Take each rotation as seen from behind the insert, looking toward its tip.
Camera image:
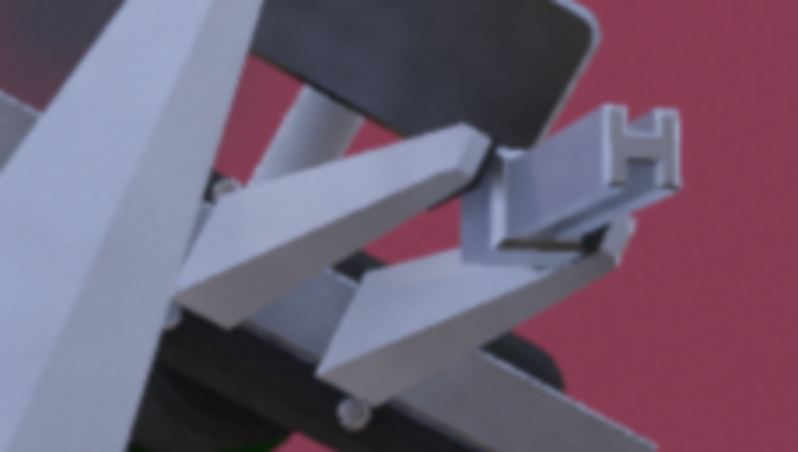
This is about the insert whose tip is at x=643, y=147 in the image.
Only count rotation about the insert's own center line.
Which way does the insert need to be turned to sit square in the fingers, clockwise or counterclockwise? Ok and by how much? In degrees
Counterclockwise, 25.2°
